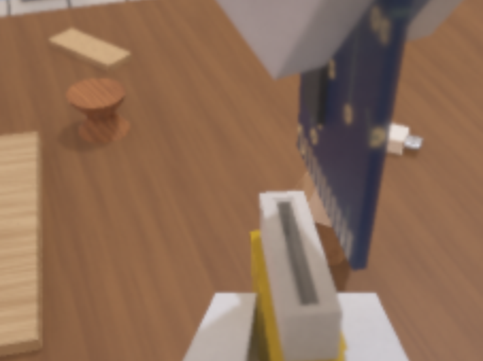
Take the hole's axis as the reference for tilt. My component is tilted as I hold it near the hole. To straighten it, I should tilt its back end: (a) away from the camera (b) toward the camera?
a
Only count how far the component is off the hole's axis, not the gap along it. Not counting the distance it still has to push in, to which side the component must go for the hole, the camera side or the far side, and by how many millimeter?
To the camera side, 0.8 mm.
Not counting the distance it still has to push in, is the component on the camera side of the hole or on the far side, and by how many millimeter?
On the far side, 0.8 mm.
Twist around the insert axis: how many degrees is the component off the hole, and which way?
7°, counterclockwise
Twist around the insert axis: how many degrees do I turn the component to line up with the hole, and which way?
7°, clockwise
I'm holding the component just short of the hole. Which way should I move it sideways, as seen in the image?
Left.
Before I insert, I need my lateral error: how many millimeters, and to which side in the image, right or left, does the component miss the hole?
3.9 mm, right
